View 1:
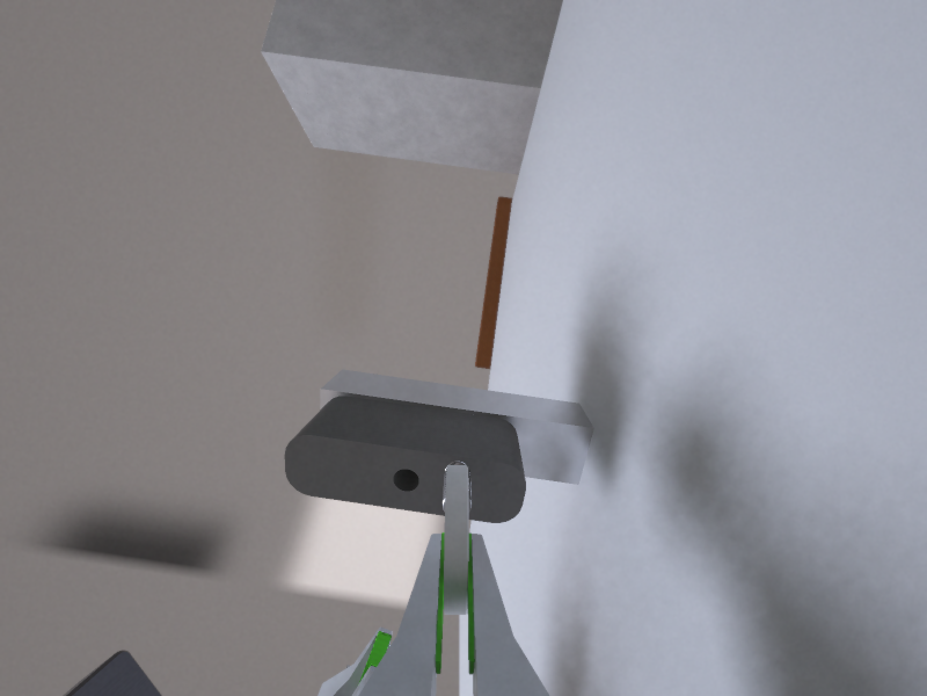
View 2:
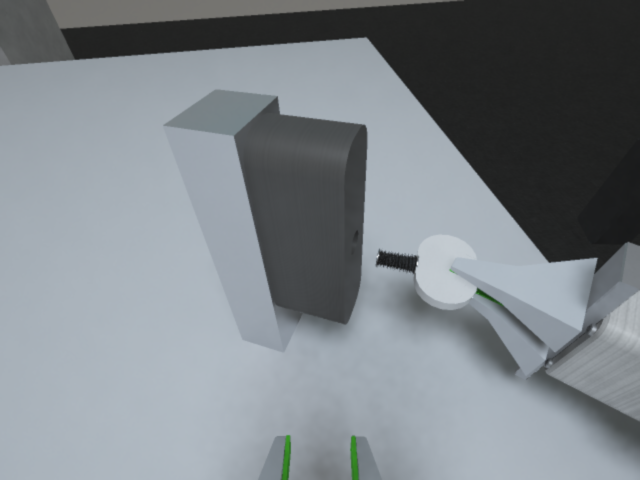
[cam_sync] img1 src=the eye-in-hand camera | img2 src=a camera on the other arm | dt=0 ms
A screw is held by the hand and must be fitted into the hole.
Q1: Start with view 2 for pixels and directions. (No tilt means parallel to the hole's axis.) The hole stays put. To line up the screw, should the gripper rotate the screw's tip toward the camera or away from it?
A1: Rotate the tip 6° away from the camera.
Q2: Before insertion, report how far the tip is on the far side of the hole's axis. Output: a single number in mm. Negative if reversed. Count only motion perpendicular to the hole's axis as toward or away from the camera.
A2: 24.0
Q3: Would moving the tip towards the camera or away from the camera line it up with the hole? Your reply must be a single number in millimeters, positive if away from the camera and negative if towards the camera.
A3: -24.0
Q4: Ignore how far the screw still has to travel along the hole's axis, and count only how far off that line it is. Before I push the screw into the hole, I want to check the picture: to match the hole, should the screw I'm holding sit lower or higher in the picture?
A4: higher
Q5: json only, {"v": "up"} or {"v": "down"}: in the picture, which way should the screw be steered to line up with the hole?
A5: {"v": "up"}
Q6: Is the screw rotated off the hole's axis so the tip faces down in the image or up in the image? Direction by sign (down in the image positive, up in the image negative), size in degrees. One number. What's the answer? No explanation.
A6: 2
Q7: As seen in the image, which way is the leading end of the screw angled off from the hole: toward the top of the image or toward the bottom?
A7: bottom
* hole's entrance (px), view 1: (406, 480)
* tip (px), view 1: (457, 472)
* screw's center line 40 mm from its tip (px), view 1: (456, 554)
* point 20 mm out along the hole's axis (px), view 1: (394, 516)
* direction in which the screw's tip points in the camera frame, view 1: [-0.01, -0.21, 0.98]
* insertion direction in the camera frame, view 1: [0.05, -0.29, 0.96]
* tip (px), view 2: (377, 257)
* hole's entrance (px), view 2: (354, 242)
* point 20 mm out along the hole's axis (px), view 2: (400, 252)
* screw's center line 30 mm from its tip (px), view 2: (438, 269)
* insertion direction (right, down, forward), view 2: [-0.94, -0.21, 0.26]
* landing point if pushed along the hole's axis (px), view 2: (361, 254)
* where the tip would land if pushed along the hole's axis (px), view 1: (458, 459)
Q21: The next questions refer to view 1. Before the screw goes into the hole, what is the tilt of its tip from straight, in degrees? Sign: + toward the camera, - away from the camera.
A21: -6°
